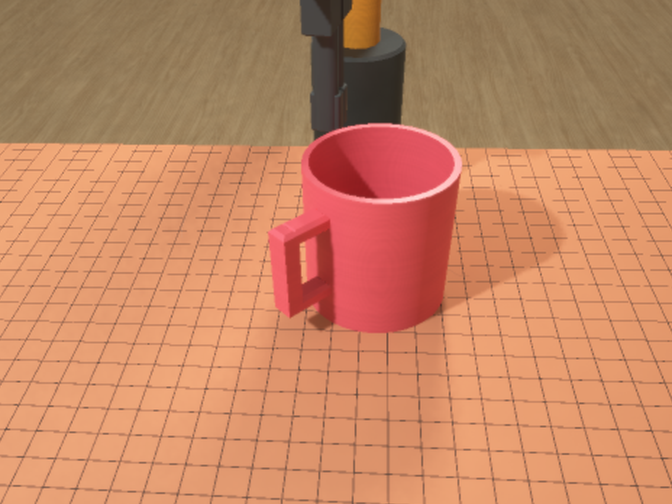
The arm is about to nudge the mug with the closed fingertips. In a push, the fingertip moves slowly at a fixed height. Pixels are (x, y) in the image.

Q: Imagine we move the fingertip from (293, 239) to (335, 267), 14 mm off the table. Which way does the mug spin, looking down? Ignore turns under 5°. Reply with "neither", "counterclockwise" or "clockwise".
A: counterclockwise
